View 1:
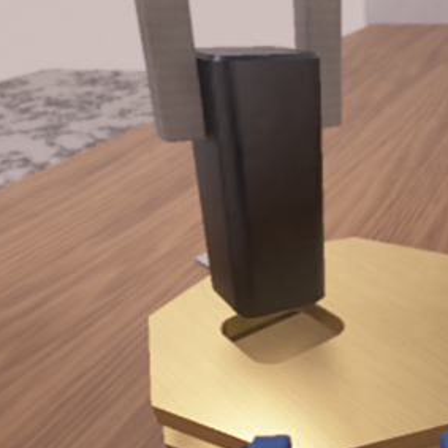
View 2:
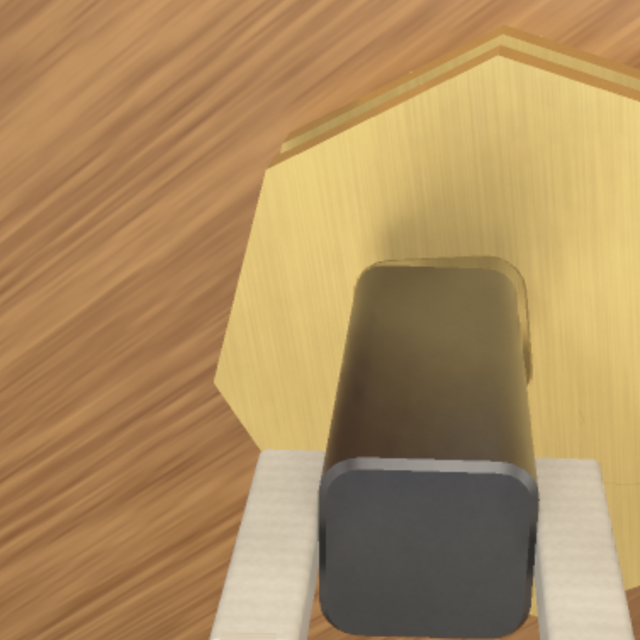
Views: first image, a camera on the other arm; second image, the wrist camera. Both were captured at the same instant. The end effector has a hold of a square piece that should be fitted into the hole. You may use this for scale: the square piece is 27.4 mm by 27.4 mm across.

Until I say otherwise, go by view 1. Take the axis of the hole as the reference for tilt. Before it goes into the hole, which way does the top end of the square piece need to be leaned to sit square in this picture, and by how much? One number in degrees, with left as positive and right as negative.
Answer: 4°

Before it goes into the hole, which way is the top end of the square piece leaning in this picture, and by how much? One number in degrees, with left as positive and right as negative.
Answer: -4°

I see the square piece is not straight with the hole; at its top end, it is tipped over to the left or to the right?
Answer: It is tipped to the right.

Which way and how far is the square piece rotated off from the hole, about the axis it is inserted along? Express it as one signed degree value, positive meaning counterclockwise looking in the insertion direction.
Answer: -8°

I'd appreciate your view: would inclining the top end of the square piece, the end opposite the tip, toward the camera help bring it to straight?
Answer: Yes

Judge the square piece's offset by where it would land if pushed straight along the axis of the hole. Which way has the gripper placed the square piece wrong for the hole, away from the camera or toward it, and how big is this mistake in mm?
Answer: Away from the camera, 3.9 mm.

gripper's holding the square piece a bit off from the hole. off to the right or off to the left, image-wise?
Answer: to the left
